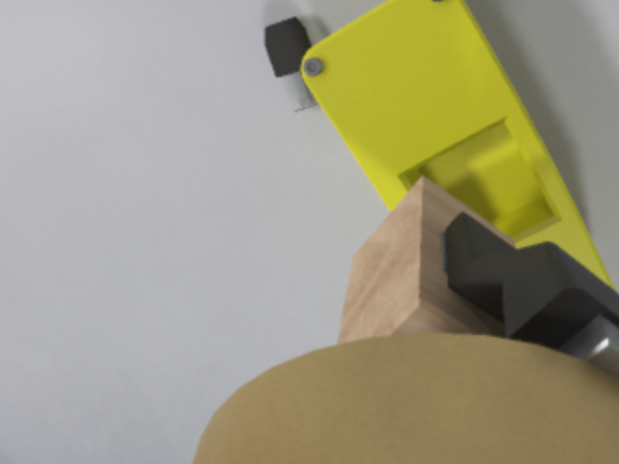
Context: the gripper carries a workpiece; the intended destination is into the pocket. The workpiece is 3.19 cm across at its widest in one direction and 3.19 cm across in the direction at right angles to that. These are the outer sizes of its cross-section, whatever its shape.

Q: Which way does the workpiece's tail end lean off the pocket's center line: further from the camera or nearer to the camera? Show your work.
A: If it were straight, the workpiece would be seen about 24° from end-on
It's seen about 33° from end-on
Its tail end leans 33 - 24 = 9° further from the camera, so its tip points nearer to the camera
=> further
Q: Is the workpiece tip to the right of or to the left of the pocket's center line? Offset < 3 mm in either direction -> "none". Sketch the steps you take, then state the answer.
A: Tip at (433, 246), pocket at (481, 197)
Gap along the axis ≈ 31.7 mm
Pushed straight in, it lands at (435, 206)
Its miss has a component of 46.3 px to the left
Scale that way ≈ 3.1 px/mm
Offset = 46.3 / 3.1 = 14.9 mm
=> left
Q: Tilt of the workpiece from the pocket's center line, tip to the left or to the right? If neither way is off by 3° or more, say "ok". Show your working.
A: Tip at (433, 246)
30 mm back along its center line: (432, 314)
If it were straight, that would be at (429, 298)
The difference has a component of 2.0 px to the right
At about 4.24 px/mm, that's 2.0 / 4.24 = 0.5 mm
Its tail end leans asin(0.5 / 30) = 1° that way, so its tip points to the left
=> ok
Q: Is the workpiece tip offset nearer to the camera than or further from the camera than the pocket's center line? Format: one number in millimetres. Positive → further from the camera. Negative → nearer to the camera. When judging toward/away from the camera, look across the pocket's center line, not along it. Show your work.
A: Tip at (433, 246), pocket at (481, 197)
Gap along the axis ≈ 31.7 mm
Pushed straight in, it lands at (435, 206)
Its miss has a component of 8.1 px further from the camera
Scale that way ≈ 2.9 px/mm
Offset = 8.1 / 2.9 = 2.8 mm
=> +2.8
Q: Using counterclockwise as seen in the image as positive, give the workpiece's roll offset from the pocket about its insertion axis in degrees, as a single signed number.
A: 21
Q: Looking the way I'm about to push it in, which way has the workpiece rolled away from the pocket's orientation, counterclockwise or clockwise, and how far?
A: Counterclockwise, 21°.
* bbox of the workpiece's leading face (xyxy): [358, 178, 509, 305]
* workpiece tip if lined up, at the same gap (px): (486, 235)
